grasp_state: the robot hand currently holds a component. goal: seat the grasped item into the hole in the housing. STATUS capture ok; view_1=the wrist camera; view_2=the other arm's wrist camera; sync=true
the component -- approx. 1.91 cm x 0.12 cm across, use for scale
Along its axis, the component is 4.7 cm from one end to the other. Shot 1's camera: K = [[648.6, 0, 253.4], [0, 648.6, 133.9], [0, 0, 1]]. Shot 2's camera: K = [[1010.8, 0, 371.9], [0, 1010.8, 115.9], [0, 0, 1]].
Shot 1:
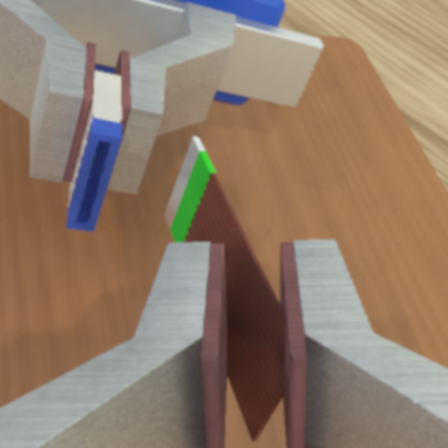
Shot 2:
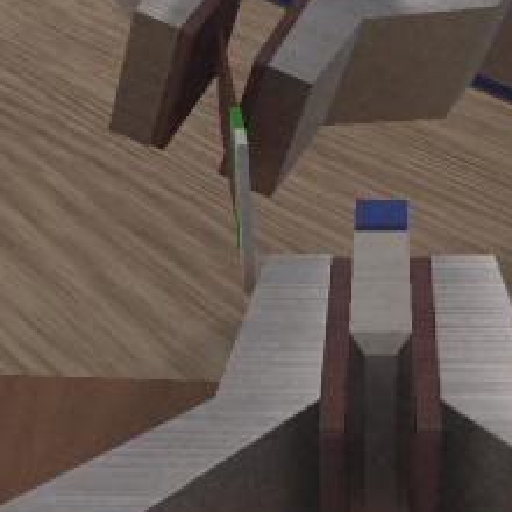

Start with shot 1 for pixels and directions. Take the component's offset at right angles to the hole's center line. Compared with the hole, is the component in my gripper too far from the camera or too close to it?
It's too close to the camera.
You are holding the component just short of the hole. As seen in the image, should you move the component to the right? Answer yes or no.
No
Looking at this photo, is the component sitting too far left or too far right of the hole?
It's sitting too far right.
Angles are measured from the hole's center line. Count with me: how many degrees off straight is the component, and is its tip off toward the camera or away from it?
4 degrees, toward the camera.
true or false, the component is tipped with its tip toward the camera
true
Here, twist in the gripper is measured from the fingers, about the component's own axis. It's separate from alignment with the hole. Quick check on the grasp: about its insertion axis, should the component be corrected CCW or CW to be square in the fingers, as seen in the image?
CCW
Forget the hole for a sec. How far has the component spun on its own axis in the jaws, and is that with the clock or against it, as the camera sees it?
22 degrees with the clock
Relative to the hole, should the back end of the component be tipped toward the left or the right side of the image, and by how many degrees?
Toward the left side, 12 degrees
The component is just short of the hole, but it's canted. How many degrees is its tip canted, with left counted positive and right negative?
+12°
